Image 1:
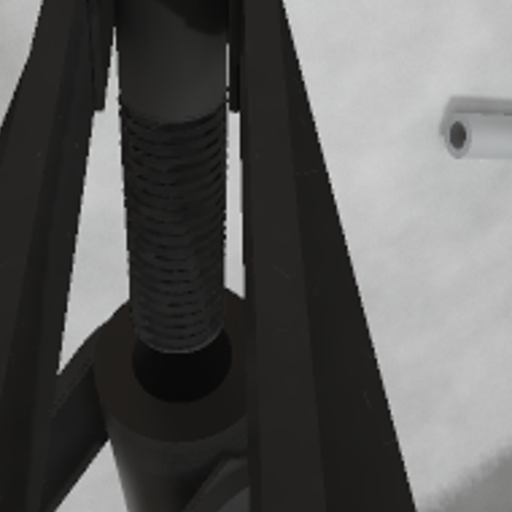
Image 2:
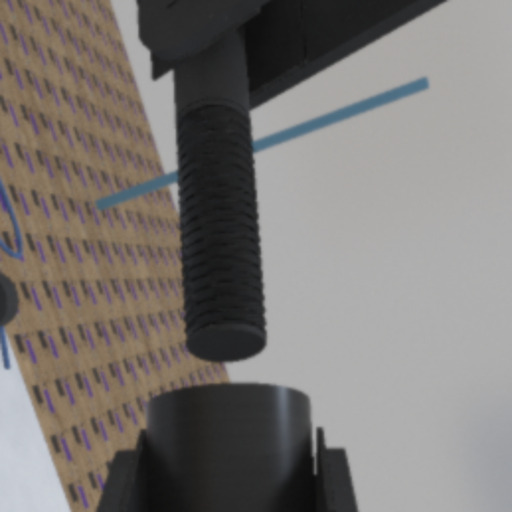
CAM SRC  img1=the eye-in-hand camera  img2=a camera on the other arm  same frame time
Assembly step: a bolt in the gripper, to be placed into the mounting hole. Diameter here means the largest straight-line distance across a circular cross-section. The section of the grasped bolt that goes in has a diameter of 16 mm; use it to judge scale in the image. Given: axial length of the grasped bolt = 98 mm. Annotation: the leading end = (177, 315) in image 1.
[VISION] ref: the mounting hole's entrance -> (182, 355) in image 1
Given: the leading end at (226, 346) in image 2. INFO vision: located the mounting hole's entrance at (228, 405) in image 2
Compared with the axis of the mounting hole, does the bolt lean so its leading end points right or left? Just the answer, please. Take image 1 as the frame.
Left
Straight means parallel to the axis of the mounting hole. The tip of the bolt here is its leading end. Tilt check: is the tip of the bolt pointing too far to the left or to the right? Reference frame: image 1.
left
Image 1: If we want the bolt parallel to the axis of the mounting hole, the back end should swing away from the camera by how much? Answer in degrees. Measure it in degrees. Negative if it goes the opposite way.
-4
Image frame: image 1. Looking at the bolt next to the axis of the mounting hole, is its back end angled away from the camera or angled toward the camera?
Away
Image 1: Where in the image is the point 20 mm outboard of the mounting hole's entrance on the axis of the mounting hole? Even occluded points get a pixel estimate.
(170, 284)
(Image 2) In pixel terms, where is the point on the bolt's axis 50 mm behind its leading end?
(213, 124)
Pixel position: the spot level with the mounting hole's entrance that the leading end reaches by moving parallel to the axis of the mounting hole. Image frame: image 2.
(229, 405)
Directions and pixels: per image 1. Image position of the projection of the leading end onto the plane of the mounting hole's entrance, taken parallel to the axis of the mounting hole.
(184, 355)
